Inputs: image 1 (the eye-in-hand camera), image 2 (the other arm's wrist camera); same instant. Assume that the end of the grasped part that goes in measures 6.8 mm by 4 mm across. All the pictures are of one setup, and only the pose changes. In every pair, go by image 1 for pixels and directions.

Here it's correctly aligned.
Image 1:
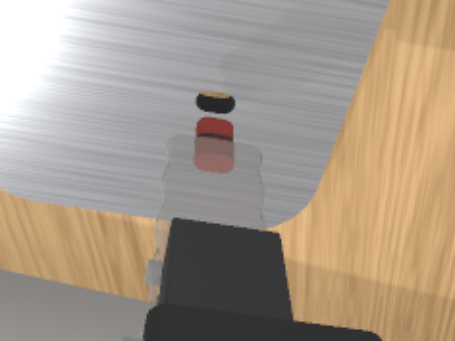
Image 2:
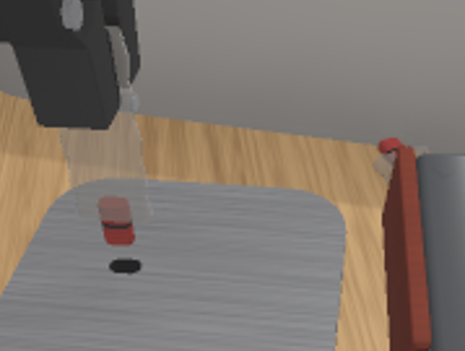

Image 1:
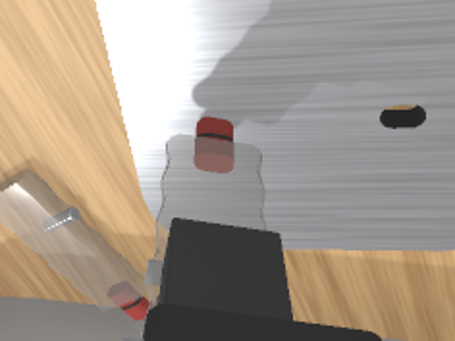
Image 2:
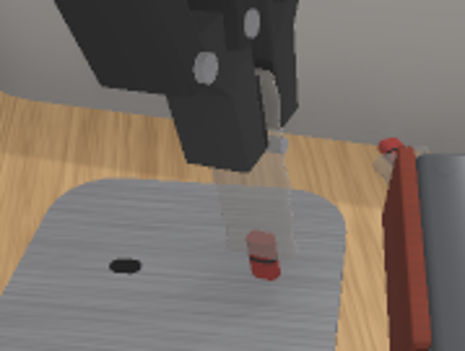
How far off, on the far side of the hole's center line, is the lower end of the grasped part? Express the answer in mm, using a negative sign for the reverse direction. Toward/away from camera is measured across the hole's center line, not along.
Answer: 0.6

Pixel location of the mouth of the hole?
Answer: (402, 117)

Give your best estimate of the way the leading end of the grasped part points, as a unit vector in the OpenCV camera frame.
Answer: [0.04, -0.61, 0.79]

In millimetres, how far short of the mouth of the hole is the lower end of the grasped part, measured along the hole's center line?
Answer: 0.5 mm

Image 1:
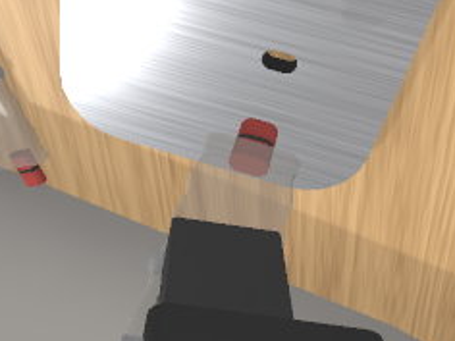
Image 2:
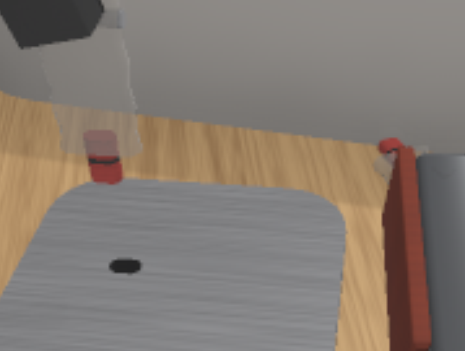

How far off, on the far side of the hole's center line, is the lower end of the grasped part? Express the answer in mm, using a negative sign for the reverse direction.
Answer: 0.0

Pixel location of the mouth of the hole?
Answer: (279, 61)

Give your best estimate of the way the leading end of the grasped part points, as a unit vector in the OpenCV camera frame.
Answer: [0.25, -0.59, 0.77]

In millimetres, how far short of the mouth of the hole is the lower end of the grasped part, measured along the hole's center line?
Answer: 25.1 mm

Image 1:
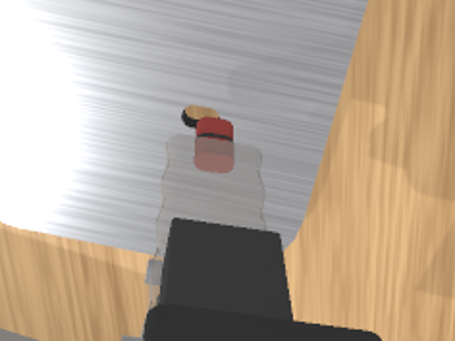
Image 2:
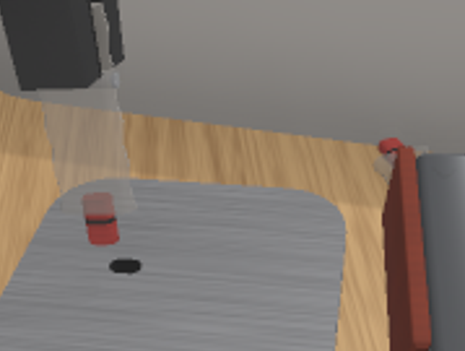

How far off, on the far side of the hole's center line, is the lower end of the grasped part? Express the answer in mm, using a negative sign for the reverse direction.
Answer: -2.1

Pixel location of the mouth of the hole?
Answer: (200, 118)

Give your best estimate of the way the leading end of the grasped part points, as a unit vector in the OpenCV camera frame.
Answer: [0.04, -0.61, 0.79]

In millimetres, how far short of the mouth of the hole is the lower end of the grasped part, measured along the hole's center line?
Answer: 9.2 mm

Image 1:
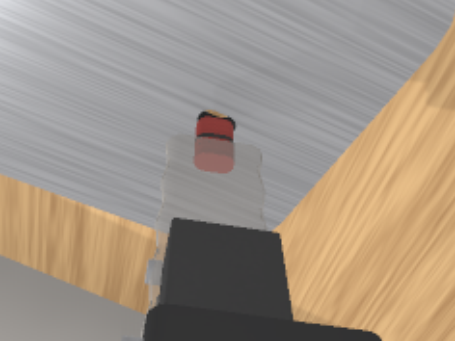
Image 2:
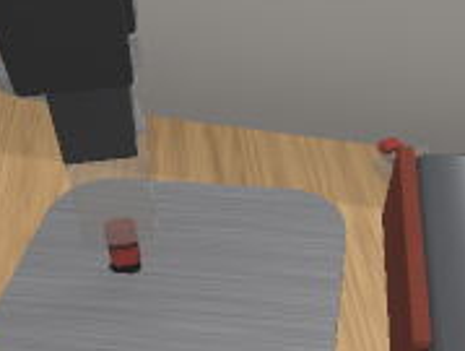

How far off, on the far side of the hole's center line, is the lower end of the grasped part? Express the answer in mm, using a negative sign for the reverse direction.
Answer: -2.4

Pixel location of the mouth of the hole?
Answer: (216, 123)

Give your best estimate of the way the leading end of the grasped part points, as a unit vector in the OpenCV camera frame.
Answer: [0.04, -0.61, 0.79]

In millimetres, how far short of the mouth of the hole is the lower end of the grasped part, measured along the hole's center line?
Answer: 4.0 mm

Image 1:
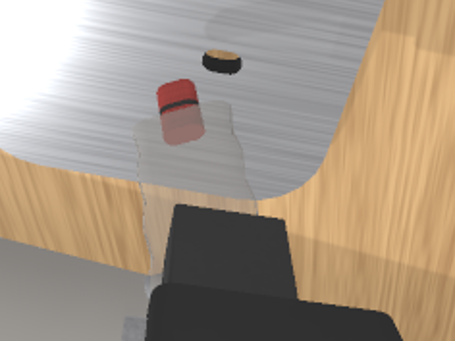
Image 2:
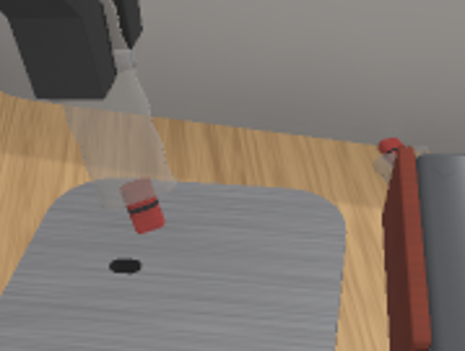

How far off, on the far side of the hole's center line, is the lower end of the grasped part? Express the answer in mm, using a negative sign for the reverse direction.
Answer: -0.5

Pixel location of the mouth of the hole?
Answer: (222, 62)

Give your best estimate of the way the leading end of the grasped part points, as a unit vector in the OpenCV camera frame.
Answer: [-0.15, -0.75, 0.65]

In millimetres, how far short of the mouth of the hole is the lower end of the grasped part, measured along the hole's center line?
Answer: 12.4 mm
